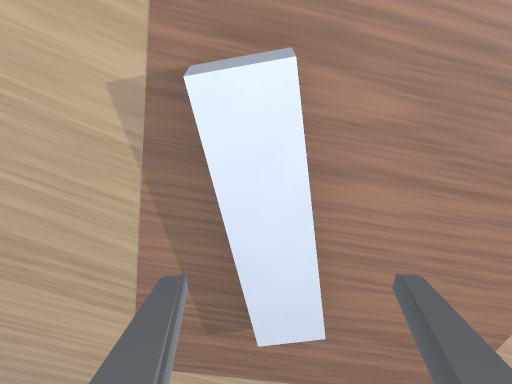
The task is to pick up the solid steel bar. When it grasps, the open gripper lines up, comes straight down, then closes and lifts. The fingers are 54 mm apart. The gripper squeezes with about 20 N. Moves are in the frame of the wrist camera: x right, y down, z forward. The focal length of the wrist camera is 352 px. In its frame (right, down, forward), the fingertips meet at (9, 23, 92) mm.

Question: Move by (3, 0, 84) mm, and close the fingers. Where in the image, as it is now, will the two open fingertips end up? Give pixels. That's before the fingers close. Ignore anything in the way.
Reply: (226, 238) and (334, 237)

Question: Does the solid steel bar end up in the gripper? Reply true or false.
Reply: false
